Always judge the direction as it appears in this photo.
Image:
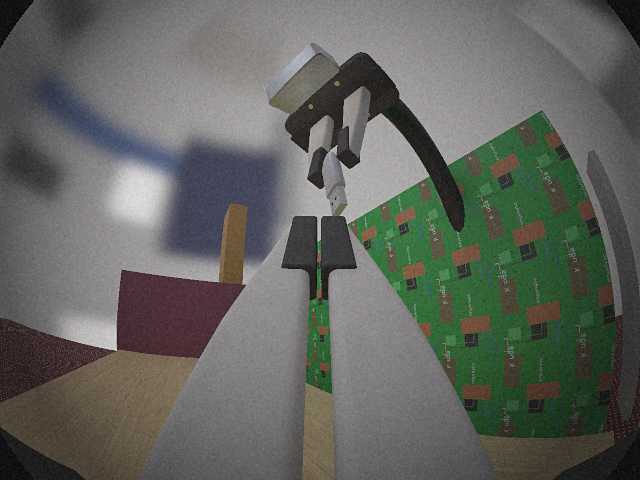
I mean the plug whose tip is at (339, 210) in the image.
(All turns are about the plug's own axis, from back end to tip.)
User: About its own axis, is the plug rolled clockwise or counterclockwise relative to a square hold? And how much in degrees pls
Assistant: Counterclockwise, 27°
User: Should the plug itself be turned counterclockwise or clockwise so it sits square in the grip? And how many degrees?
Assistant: Clockwise, 27°
